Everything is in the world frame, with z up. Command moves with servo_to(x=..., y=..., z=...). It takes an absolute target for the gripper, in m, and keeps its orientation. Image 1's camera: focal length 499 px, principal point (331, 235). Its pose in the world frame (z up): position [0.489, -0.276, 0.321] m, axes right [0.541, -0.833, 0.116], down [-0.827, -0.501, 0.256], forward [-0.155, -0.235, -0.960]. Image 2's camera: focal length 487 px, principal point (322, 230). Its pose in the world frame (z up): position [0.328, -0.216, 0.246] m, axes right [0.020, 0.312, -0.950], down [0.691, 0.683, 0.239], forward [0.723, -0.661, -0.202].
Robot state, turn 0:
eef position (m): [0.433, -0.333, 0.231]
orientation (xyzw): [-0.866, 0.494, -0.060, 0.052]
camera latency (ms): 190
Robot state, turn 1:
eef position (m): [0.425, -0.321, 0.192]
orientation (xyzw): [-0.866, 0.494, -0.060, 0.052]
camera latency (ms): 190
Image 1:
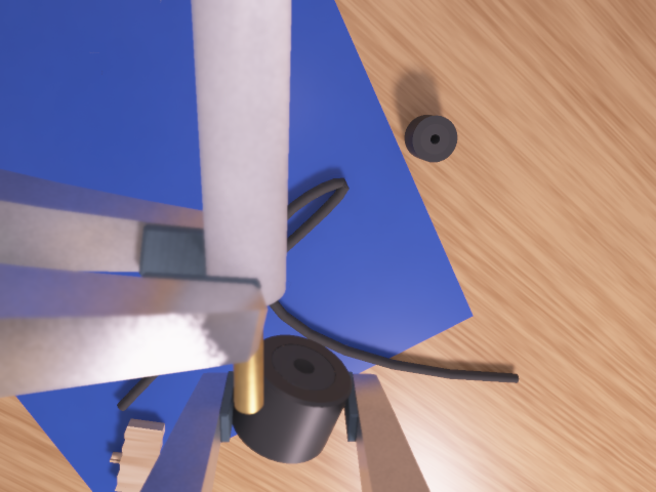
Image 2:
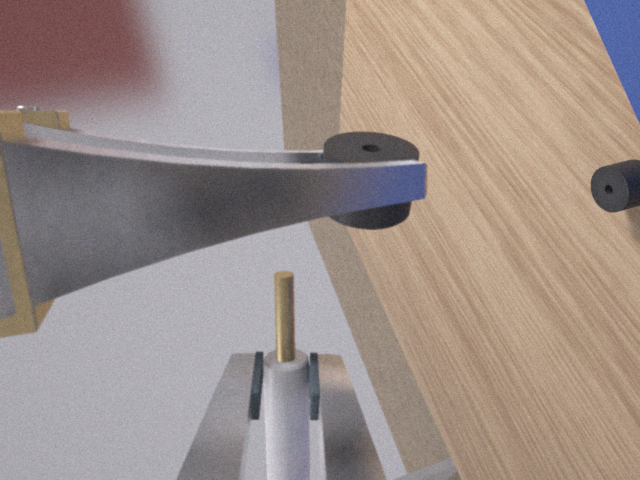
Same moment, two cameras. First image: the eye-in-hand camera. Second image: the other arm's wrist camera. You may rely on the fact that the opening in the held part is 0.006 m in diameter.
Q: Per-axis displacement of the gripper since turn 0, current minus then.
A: [-0.008, 0.012, -0.039]
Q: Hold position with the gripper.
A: servo_to(x=0.425, y=-0.321, z=0.192)
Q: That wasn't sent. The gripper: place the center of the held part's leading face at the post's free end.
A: servo_to(x=0.427, y=-0.305, z=0.223)
